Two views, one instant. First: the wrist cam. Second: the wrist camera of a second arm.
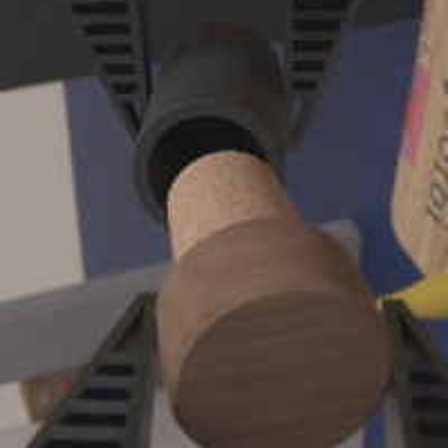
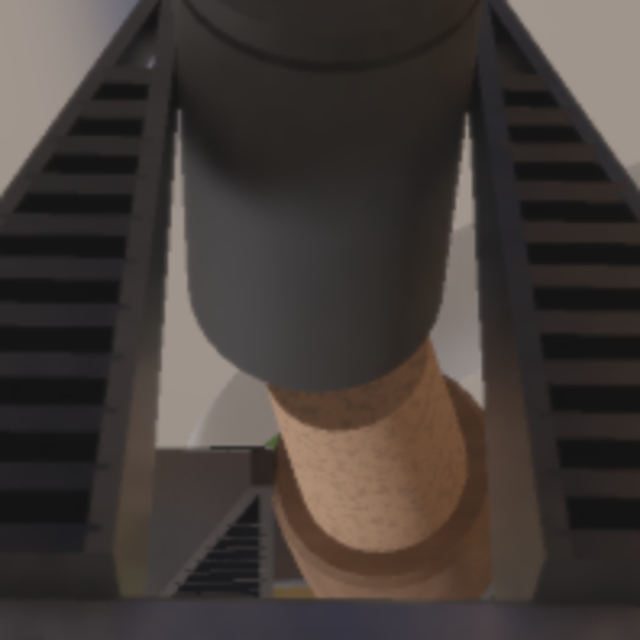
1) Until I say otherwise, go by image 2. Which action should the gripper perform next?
Tilt the gripped object's back end 11° to the left and 5° nearer to the camera, pivoting on its tip. Move the gripped object 3.4 mm to the left. Then push it straight in.
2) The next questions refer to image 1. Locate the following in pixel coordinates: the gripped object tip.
(225, 203)
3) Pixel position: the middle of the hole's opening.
(208, 173)
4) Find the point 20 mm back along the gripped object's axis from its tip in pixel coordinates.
(247, 271)
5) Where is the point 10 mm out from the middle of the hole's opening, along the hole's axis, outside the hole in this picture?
(204, 198)
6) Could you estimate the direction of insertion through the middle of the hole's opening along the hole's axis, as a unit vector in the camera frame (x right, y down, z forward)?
[0.04, -0.42, 0.91]
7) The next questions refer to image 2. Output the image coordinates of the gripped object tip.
(344, 349)
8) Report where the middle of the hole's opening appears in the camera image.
(315, 278)
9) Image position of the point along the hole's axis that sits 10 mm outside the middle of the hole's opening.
(313, 334)
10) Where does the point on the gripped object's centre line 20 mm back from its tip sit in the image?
(372, 433)
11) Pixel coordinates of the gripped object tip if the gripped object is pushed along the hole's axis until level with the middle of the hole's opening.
(349, 280)
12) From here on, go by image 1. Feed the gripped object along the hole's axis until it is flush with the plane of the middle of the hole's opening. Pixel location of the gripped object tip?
(228, 172)
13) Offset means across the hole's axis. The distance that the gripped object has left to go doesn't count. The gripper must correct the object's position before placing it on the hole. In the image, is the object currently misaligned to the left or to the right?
To the right
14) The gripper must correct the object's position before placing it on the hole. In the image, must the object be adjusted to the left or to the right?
To the left
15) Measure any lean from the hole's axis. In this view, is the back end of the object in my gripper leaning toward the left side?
No
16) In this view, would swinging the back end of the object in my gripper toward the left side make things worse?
No
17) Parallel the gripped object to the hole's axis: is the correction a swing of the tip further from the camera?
Yes
